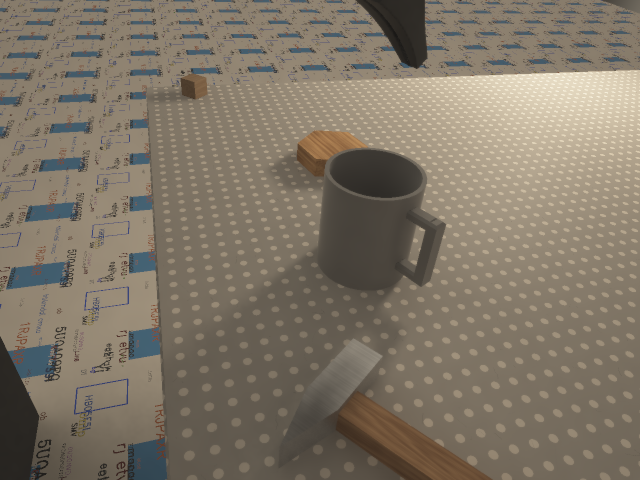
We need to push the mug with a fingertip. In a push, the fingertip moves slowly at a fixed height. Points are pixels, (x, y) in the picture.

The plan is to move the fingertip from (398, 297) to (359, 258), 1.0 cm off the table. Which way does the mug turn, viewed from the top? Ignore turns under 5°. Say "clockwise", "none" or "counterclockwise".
clockwise
